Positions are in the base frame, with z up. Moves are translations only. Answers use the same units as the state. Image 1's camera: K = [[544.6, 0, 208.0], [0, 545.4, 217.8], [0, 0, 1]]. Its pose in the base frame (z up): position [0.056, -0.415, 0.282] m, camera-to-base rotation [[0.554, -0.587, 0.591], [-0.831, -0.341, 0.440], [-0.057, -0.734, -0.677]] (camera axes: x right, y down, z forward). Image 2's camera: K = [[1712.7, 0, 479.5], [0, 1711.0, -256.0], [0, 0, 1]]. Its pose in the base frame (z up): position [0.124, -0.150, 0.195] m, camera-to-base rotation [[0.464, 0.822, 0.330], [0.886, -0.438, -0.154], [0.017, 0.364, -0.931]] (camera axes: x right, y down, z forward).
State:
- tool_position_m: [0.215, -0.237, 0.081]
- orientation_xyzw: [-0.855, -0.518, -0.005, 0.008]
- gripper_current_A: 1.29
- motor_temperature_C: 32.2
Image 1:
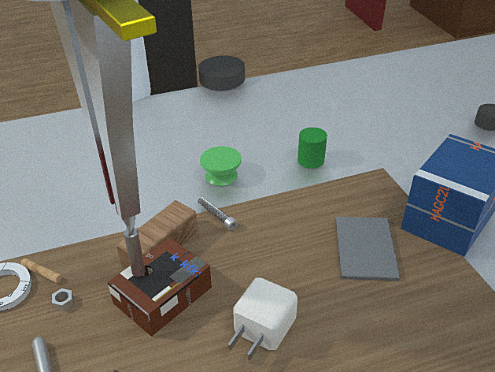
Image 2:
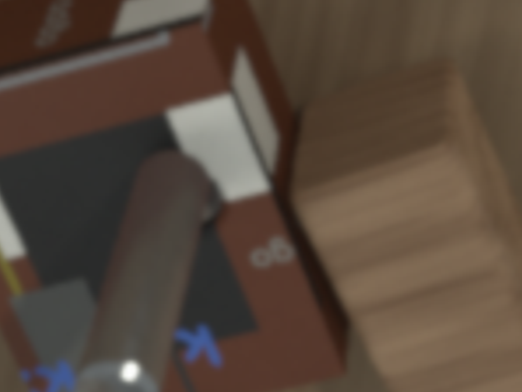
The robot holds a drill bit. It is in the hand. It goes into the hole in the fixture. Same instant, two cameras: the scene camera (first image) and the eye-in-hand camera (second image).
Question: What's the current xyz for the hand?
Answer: [0.215, -0.237, 0.081]
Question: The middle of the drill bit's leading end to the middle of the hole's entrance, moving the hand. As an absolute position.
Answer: [0.220, -0.239, 0.080]
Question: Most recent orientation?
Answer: [-0.855, -0.518, -0.005, 0.008]
